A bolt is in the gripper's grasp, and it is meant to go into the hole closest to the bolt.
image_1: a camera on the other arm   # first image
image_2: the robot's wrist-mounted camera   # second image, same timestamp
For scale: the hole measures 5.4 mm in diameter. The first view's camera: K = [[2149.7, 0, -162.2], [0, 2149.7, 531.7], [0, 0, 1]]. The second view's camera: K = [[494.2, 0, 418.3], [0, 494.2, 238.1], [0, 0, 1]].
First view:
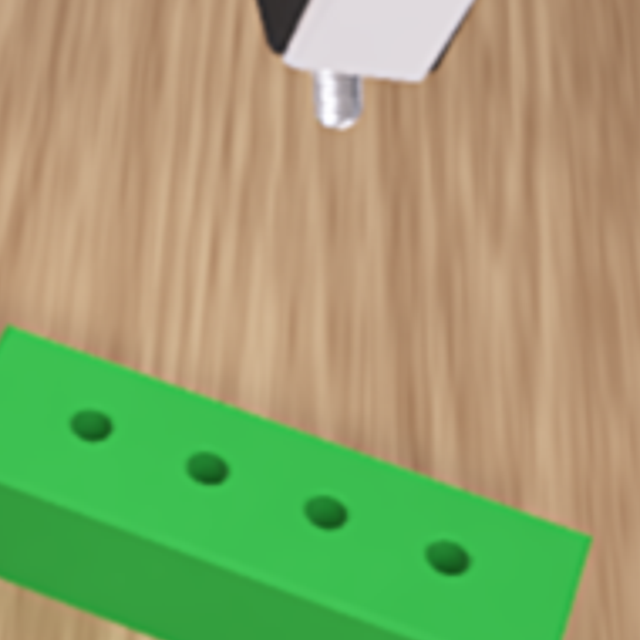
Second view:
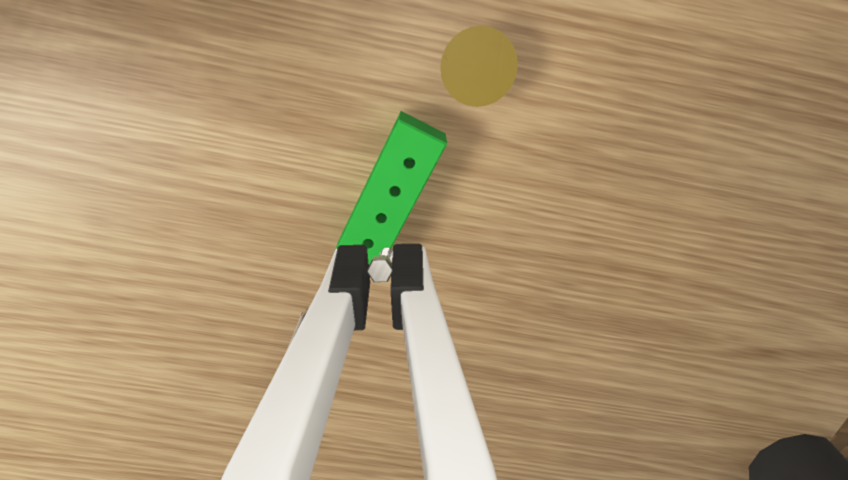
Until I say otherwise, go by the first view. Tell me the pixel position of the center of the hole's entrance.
(208, 466)
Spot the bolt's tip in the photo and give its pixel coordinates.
(338, 111)
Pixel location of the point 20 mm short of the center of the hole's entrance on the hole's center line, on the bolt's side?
(238, 365)
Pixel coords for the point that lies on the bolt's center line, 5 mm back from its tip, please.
(337, 77)
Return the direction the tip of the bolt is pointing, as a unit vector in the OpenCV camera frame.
[0.22, 0.53, 0.81]
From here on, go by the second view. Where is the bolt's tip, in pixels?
(387, 254)
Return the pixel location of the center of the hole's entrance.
(395, 191)
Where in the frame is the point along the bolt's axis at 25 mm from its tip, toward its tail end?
(380, 269)
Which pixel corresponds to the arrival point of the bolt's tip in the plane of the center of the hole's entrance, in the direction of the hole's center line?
(394, 196)
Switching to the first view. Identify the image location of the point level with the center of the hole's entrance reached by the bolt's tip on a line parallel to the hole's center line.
(226, 467)
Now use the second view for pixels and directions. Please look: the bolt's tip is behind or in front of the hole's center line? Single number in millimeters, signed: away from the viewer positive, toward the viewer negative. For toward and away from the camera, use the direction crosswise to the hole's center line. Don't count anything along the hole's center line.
2
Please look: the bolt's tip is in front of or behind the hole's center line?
behind
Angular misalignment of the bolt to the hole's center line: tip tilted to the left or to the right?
right
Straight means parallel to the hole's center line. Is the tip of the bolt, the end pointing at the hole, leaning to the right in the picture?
Yes
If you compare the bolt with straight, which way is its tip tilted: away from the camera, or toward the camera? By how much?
Away from the camera, 15 degrees
